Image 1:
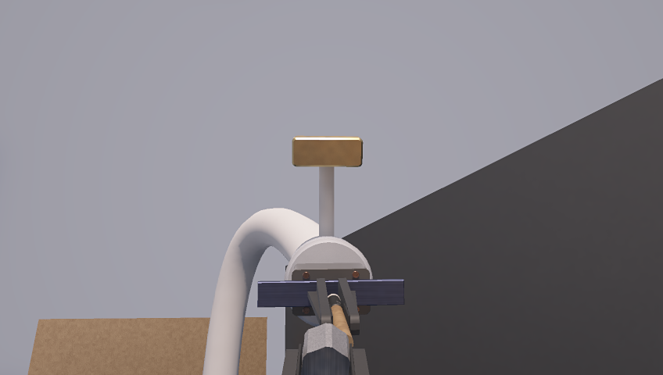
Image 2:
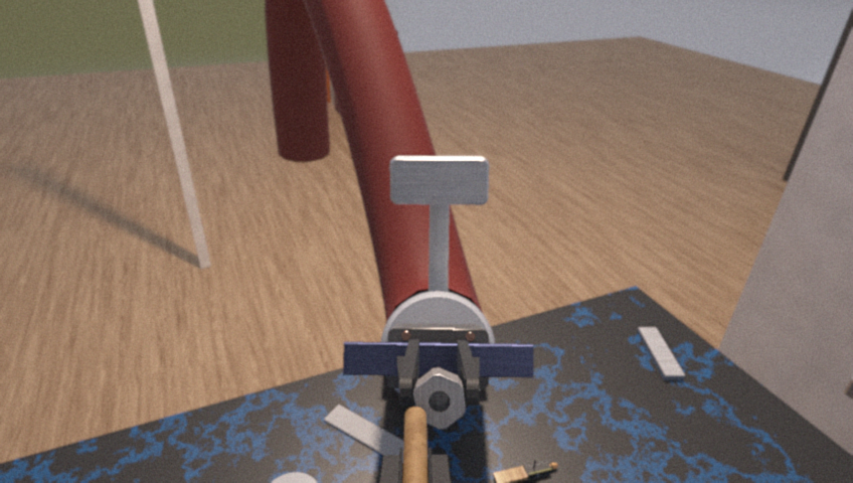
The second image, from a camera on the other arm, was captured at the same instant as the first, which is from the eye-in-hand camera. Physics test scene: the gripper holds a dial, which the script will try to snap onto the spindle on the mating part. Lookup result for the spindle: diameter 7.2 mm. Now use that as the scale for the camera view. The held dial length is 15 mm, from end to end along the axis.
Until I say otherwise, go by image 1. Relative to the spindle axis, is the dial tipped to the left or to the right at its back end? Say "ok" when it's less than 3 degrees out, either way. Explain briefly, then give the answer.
Leading end at [325, 343]
10 mm back along its center line: [325, 360]
If it were straight, that would be at [326, 351]
The difference has a component of 2.7 px to the left
At about 2.7 px/mm, that's 2.7 / 2.7 = 1.0 mm
Its back end leans asin(1.0 / 10) = 6° that way, so its leading end points to the right
Final answer: Left
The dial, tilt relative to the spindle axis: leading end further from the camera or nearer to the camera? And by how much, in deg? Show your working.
If it were straight, the dial would be seen about 16° from end-on
It's seen about 36° from end-on
Its back end leans 36 - 16 = 20° further from the camera, so its leading end points nearer to the camera
Final answer: Nearer, 20 degrees
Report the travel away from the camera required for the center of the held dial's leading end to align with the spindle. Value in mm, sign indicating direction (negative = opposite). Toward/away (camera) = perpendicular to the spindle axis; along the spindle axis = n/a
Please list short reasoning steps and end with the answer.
Image 1: leading end at [325, 343], spindle at [344, 343]
Image 2: leading end at [439, 401], spindle at [415, 416]
Let g be the gap along the axis, d the offset away from image 1's camera, and s the offset to the right in image 1
s ≈ -7.6 mm
In image 1 it looks -2.1 mm out along the axis: 0.29 g + 0.95 d + 0.07 s = -2.1
In image 2 it looks 4.8 mm out along the axis: 0.55 g - 0.82 d + 0.16 s = 4.8
Solving: g = 5.8 mm, d = -3.4 mm
Final answer: 3.4
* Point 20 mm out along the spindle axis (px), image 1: [349, 359]
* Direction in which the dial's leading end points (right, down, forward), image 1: [-0.01, -0.27, 0.96]
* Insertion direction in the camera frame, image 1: [-0.05, 0.07, 1.00]
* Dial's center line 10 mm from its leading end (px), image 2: [439, 395]
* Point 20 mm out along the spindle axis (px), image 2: [415, 384]
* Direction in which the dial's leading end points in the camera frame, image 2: [-0.02, -0.08, -1.00]
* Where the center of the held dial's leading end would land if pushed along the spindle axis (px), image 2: [440, 411]
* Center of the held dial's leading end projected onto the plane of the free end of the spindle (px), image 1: [325, 339]
